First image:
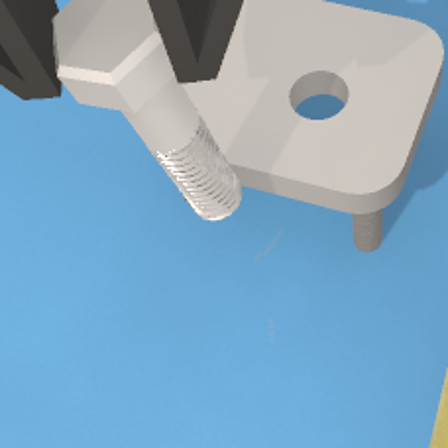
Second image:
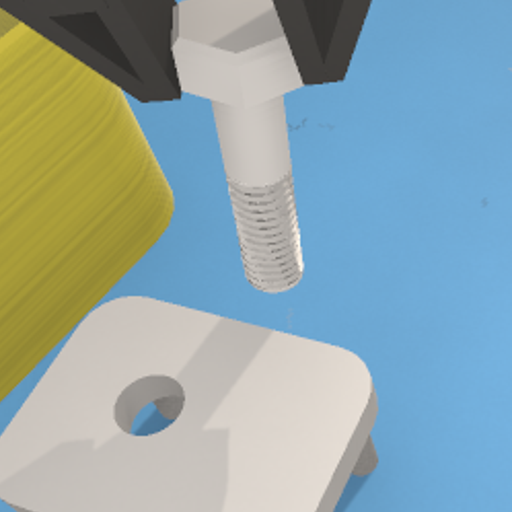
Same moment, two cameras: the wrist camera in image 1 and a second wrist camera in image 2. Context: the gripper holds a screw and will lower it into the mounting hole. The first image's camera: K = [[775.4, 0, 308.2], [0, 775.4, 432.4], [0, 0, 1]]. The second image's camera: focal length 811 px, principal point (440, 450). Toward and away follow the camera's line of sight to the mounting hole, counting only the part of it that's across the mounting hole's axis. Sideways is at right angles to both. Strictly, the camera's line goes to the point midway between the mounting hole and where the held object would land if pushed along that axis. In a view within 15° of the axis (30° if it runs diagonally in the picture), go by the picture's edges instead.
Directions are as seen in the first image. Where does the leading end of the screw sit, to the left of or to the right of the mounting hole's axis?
left
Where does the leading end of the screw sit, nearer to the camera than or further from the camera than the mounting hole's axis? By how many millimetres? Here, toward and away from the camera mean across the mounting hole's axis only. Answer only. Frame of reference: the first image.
nearer, 16.2 mm
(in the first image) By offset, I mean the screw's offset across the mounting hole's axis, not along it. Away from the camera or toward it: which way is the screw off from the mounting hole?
toward
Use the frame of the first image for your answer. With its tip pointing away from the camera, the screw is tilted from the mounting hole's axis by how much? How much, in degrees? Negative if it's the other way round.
2
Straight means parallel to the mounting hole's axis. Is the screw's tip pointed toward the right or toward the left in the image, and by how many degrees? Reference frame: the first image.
Toward the right, 9°
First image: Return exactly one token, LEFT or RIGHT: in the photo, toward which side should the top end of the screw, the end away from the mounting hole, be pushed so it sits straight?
RIGHT
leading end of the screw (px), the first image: (217, 197)
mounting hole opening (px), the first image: (318, 95)
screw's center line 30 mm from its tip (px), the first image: (125, 58)
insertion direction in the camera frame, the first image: [0.08, 0.30, 0.95]
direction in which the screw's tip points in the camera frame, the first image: [0.23, 0.23, 0.95]
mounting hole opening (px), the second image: (149, 404)
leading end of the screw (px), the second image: (274, 273)
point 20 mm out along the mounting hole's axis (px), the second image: (73, 305)
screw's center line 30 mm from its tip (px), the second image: (242, 66)
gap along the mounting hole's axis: 2.2 mm
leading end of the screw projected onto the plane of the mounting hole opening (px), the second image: (279, 283)
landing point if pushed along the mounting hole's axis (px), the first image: (220, 206)
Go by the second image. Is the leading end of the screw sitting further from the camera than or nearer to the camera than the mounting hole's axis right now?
further
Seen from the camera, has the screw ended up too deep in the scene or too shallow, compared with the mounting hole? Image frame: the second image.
Too deep
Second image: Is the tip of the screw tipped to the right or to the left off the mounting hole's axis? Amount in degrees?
left, 9 degrees
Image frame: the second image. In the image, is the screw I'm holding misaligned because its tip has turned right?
No
